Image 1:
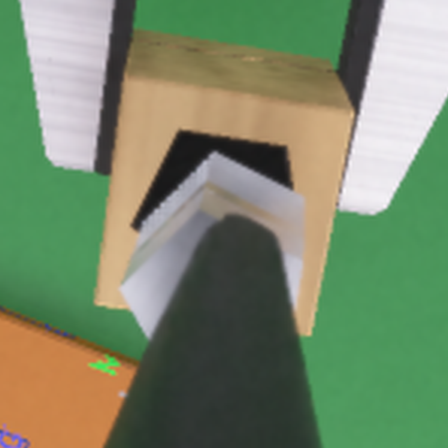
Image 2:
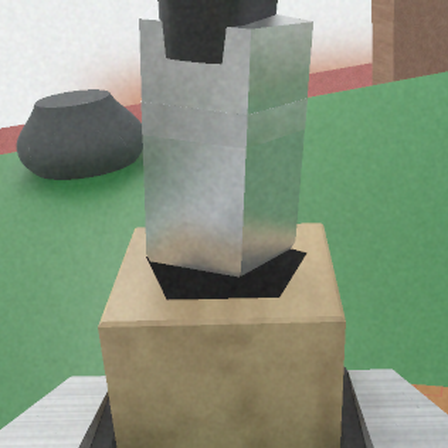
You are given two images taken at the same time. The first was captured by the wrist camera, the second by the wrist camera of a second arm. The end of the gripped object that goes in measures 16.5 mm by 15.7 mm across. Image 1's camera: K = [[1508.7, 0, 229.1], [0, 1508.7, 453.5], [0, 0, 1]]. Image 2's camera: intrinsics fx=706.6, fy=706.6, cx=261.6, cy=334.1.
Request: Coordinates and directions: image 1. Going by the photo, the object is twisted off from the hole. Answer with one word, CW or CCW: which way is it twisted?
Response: CW

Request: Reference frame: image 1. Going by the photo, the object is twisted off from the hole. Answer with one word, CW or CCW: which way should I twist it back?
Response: CCW

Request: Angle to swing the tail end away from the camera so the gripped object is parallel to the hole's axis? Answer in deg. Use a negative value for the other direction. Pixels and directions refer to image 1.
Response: 1

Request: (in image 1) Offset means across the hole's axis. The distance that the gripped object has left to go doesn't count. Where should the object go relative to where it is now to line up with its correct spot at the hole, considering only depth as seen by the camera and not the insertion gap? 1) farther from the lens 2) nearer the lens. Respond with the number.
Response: 2

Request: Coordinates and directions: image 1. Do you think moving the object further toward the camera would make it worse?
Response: No

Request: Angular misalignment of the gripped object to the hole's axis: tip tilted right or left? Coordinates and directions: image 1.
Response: right

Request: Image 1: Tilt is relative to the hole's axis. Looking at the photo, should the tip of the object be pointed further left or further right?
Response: It should be pointed further left.
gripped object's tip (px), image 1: [228, 232]
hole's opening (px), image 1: [221, 211]
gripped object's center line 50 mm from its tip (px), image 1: [194, 422]
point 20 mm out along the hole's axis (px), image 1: [225, 269]
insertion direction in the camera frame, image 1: [-0.02, -0.41, 0.91]
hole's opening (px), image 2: [225, 265]
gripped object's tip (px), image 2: [216, 245]
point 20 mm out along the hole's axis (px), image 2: [215, 73]
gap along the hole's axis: 1.7 mm
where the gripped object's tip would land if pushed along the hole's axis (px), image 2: [217, 260]
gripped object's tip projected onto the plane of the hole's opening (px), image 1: [228, 227]
